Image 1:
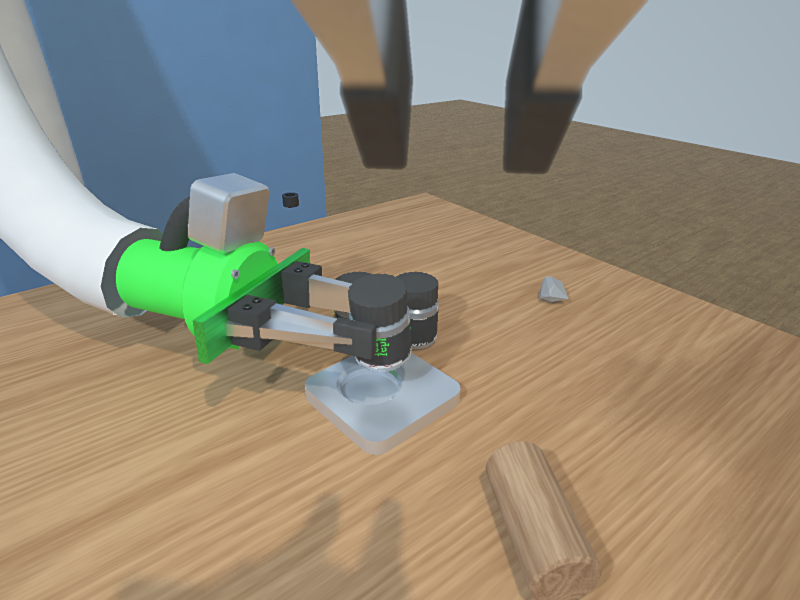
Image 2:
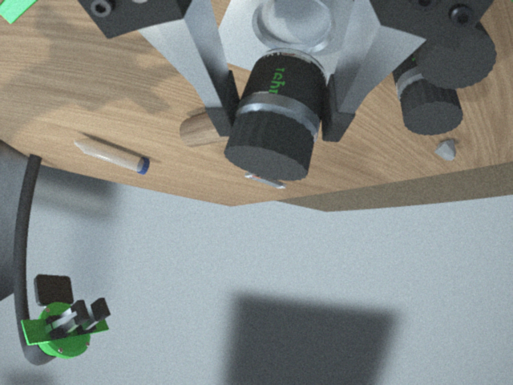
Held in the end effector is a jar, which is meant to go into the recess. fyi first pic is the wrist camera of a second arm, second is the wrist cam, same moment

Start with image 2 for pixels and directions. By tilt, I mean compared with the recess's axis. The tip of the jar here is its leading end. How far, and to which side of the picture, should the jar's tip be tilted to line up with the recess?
8° to the left

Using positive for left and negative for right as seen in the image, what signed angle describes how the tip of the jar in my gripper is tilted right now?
-8°

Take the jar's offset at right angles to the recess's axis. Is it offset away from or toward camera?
Away
